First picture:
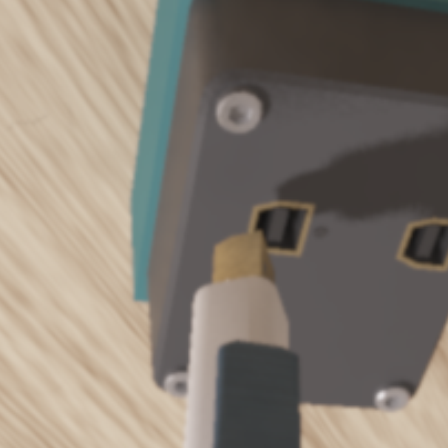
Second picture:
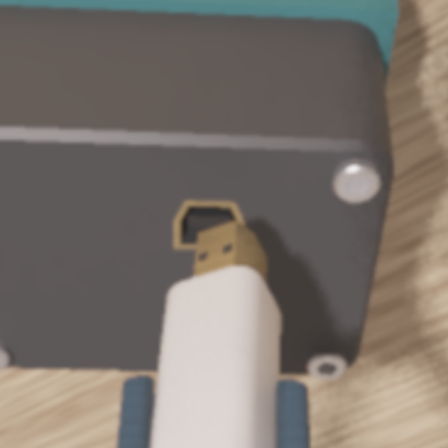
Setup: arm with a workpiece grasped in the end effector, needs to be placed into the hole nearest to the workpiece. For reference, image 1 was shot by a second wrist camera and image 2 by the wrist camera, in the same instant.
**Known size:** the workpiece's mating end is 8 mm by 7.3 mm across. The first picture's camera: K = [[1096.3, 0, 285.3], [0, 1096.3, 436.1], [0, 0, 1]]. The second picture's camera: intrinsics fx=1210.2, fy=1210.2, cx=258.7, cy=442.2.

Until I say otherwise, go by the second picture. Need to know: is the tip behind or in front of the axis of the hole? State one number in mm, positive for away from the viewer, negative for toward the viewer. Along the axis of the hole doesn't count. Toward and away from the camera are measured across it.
-7
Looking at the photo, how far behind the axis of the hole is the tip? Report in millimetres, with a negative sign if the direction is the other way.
-7
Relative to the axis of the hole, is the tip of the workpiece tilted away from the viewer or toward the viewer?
Away
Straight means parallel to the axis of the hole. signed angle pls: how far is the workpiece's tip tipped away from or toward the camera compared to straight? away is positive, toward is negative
+6°
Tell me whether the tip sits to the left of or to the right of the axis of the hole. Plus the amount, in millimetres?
3 mm right
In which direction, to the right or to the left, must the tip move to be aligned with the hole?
Left
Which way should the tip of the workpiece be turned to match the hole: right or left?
Left
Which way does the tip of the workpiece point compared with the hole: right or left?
Right
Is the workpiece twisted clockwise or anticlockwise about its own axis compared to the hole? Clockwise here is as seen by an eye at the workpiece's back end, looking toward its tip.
Anticlockwise
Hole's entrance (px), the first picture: (278, 227)
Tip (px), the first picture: (244, 254)
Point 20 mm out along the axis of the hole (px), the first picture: (293, 311)
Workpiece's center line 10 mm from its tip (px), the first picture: (242, 301)
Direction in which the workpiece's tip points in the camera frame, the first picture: [0.00, -0.76, 0.65]
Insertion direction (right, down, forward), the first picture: [-0.12, -0.74, 0.66]
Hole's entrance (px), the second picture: (209, 225)
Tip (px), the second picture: (228, 245)
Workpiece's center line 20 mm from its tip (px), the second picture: (221, 347)
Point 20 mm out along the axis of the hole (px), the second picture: (208, 329)
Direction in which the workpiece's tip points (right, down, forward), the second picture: [0.03, -0.74, 0.67]
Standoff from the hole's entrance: 11 mm
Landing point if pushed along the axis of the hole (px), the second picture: (228, 189)
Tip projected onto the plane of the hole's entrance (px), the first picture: (237, 209)
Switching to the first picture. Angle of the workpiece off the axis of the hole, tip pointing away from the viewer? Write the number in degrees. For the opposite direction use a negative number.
-1
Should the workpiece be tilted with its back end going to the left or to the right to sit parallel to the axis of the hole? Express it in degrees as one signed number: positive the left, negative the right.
-7
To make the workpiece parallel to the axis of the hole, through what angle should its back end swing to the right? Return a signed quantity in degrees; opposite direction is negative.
7
